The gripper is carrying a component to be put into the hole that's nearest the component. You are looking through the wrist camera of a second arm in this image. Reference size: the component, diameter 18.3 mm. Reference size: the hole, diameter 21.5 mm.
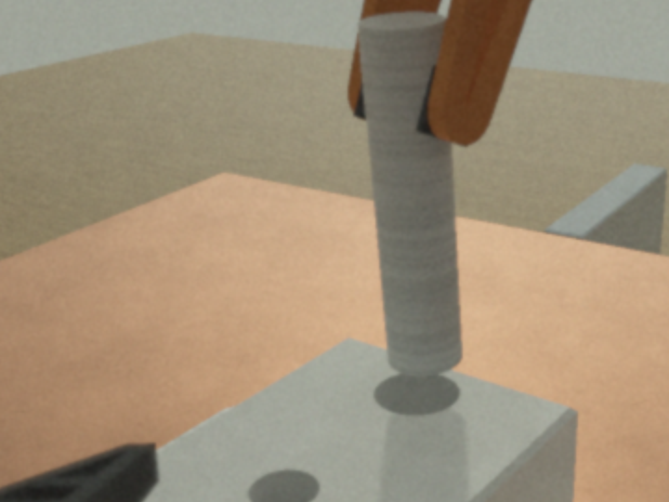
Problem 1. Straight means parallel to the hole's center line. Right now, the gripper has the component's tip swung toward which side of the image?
Right
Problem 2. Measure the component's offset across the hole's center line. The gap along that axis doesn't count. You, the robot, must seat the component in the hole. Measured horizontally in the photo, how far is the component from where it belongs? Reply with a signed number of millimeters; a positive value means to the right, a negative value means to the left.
+2 mm
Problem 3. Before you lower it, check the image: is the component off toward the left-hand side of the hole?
No
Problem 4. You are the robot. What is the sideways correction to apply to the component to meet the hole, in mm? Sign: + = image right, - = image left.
-2 mm
